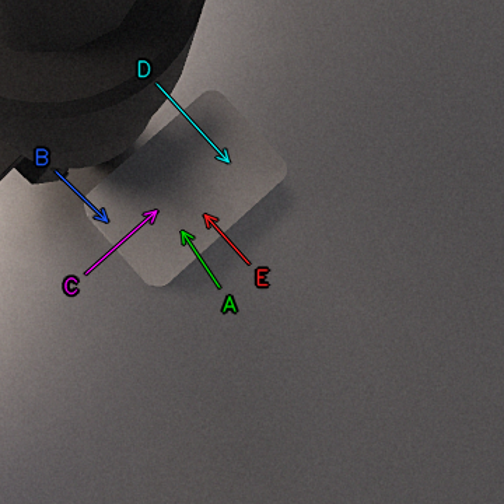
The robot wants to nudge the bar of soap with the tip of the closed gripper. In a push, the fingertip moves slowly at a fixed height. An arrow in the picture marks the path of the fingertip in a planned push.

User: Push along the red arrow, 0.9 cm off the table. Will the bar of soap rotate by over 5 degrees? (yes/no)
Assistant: no
